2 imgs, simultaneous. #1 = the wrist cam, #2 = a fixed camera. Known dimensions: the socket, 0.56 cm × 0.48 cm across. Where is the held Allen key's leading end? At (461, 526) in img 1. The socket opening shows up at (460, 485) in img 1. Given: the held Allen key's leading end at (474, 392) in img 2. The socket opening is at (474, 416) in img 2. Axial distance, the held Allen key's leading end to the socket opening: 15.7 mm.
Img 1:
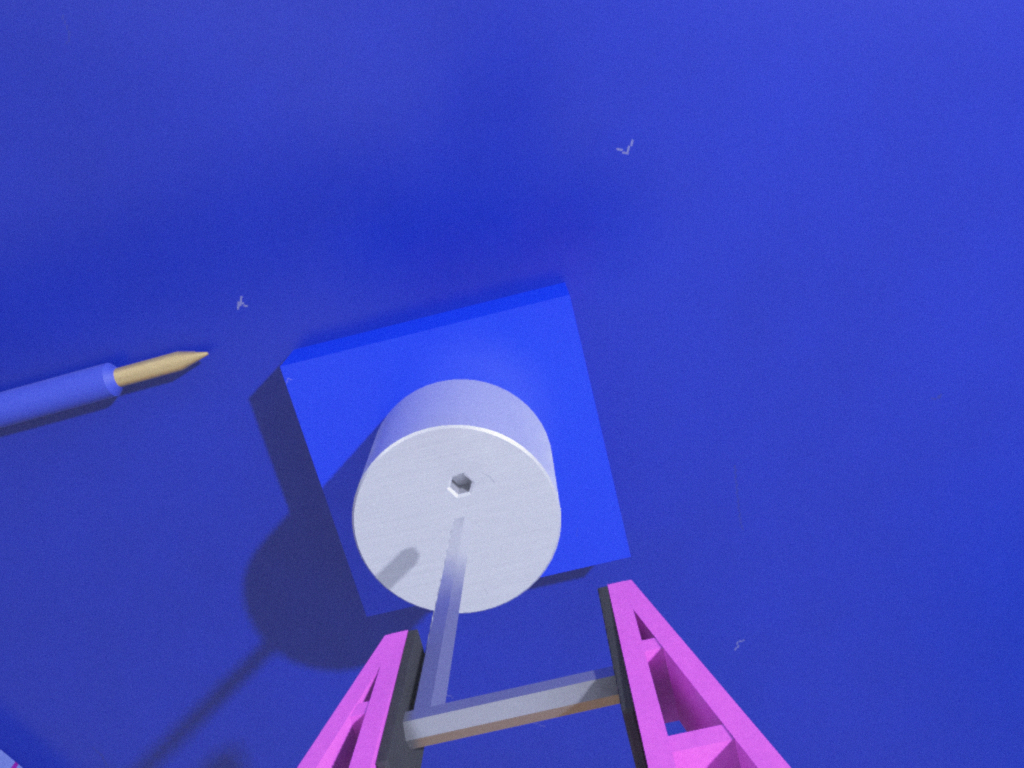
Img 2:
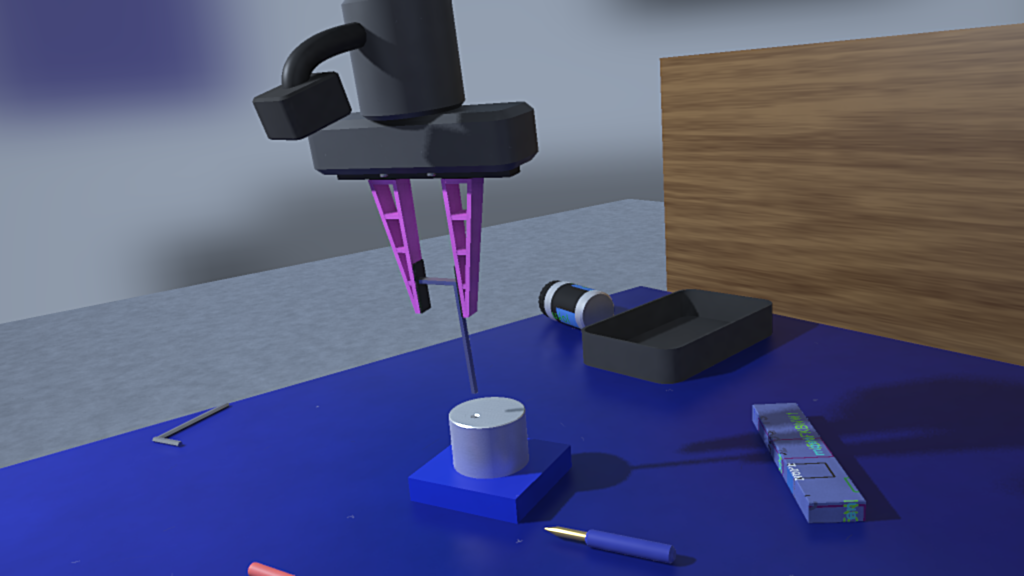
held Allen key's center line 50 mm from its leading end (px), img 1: (442, 632)
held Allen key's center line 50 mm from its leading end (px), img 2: (463, 322)
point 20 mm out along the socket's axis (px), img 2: (472, 387)
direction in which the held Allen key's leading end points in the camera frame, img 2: [0.13, 0.93, 0.34]
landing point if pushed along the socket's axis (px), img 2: (477, 414)
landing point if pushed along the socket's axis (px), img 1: (464, 495)

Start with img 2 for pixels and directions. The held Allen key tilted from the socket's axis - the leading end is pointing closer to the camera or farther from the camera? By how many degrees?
farther, 6°

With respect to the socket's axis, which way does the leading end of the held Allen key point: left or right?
right

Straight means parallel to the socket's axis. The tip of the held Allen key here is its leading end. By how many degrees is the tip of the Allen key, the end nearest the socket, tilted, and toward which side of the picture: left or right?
4° to the right

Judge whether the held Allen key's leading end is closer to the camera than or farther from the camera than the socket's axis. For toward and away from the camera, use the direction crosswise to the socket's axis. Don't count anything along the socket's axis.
farther

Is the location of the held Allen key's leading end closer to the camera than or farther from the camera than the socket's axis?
farther

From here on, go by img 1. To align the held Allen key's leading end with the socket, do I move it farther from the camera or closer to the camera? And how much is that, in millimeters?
closer, 2.7 mm

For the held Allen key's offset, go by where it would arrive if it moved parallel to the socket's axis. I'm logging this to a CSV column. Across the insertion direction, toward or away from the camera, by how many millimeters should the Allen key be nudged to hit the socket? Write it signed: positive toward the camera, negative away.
2.7
